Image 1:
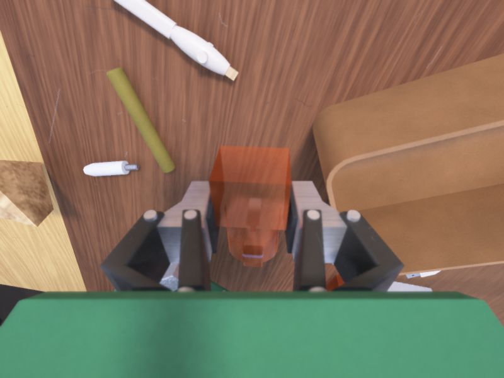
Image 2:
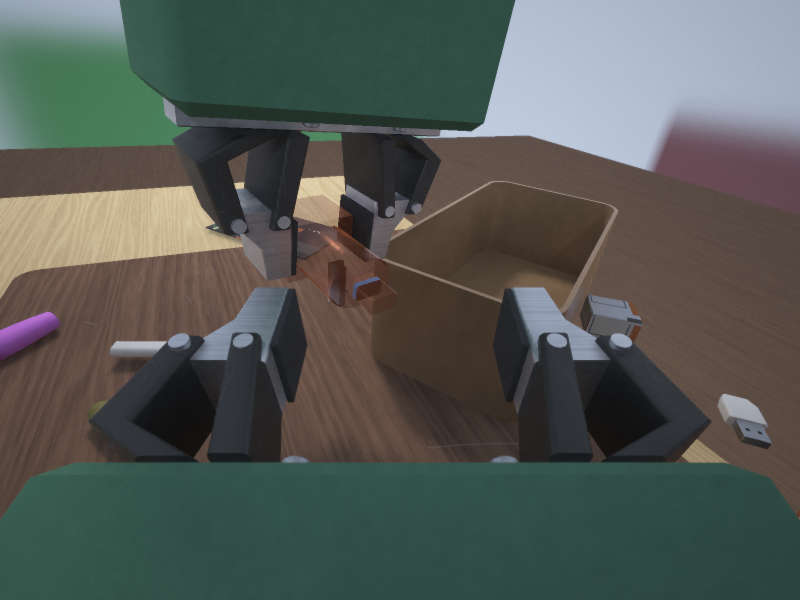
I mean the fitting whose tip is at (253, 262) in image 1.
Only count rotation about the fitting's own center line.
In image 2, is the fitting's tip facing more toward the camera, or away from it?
toward
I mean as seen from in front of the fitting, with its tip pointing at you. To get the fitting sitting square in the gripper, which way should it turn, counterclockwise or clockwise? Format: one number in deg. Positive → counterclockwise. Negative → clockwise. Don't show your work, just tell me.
-5
